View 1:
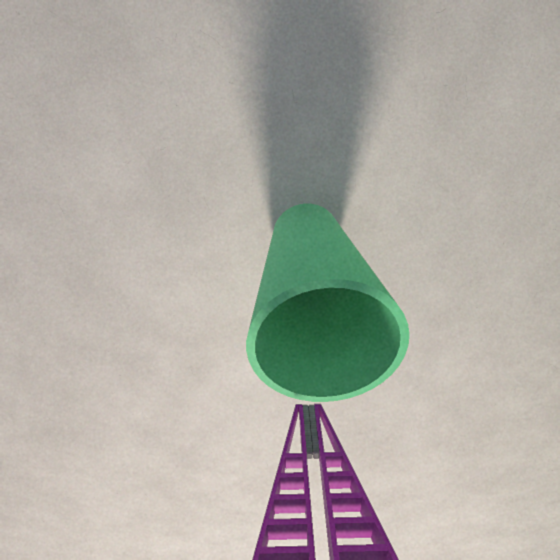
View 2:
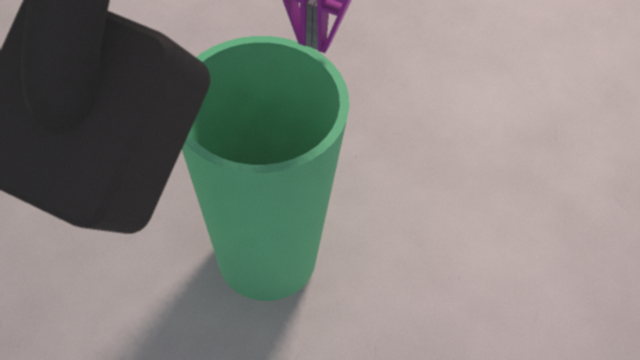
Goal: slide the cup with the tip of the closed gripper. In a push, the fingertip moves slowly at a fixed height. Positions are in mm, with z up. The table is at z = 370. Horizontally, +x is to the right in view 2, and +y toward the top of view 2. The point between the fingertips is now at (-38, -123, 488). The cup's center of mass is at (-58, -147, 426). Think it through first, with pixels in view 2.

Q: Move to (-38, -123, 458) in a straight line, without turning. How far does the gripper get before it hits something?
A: Path of the gripper's tip: (314, 45) to (312, 97)
Height above the table: 118 mm to 88 mm
After 6 mm, a finger hits the cup at (316, 59).
Answer: About 6 mm
